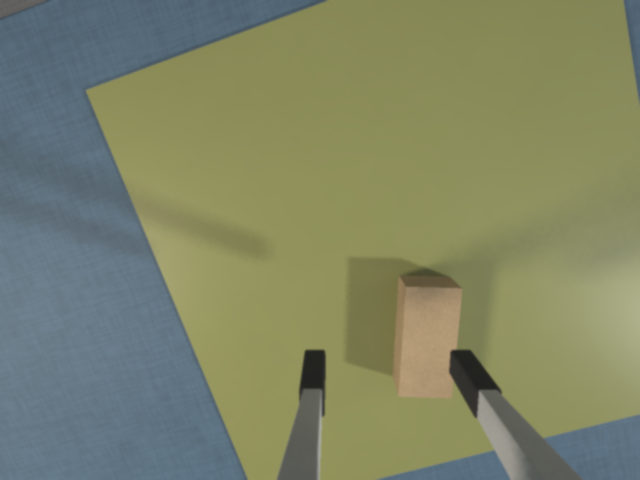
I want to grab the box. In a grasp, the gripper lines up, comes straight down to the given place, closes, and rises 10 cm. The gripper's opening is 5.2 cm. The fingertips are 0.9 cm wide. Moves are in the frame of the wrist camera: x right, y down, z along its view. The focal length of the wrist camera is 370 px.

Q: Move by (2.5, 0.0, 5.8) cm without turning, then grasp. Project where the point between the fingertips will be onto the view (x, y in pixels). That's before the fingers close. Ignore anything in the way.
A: (412, 328)

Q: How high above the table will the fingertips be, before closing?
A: 0.5 cm

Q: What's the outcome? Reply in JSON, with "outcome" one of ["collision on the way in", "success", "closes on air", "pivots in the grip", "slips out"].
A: {"outcome": "success"}
